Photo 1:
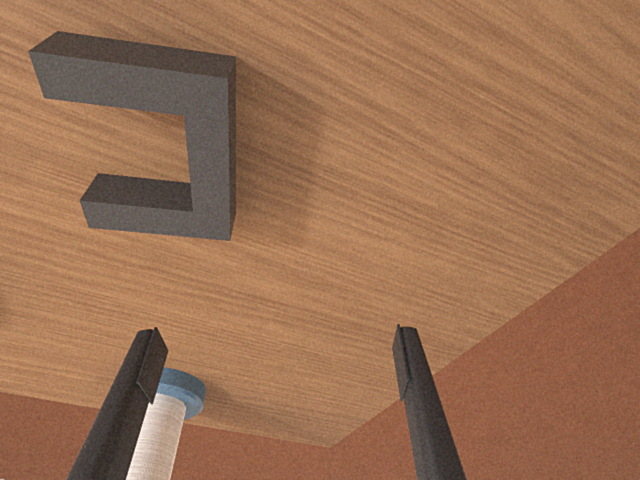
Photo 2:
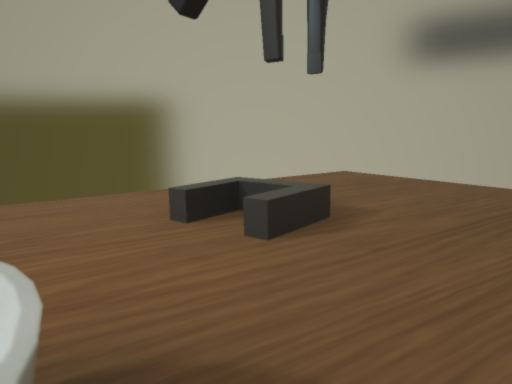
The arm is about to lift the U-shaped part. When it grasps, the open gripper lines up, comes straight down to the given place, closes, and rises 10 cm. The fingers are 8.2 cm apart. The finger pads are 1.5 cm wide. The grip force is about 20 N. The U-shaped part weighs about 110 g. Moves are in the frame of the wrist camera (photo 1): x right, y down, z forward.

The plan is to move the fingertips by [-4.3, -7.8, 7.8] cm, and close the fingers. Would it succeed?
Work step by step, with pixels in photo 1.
Open fingertips: [139, 162] and [289, 160]
Their height above the table: 1.6 cm
Way in: clear.
The fingers overlap it by 1.1 cm from their tips.
Width at the pads: 2.2 cm
Once gripped, the pads press on it head-on.
Weight: about 110 g
Center of mass: [171, 152], 2.3 cm horizontally from the middle of where it's gripped
The pads can hold that.
Answer: Yes.
